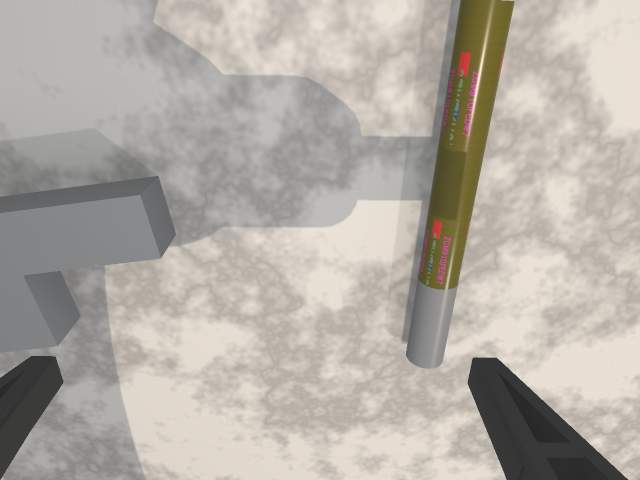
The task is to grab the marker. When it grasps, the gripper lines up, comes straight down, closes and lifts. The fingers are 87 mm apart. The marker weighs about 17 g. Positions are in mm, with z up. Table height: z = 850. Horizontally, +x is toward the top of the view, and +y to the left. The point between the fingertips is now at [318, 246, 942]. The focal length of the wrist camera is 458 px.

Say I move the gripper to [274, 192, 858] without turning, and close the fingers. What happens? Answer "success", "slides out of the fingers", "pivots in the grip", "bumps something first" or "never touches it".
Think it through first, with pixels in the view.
Open fingertips: [318, 309] and [524, 309]
Their height above the table: 8 mm
Way in: clear.
The fingers overlap it by 8 mm from their tips.
Width at the pads: 15 mm
Once gripped, the pads press on it about 5° from head-on.
Weight: about 17 g
Center of mass: [449, 211], 45 mm horizontally from the middle of where it's gripped
The pads can hold that.
Answer: success

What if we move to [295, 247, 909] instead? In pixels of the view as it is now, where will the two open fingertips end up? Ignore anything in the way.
[131, 351] and [423, 352]

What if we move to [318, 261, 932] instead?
[17, 341] and [395, 342]

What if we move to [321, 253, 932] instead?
[47, 326] and [429, 328]
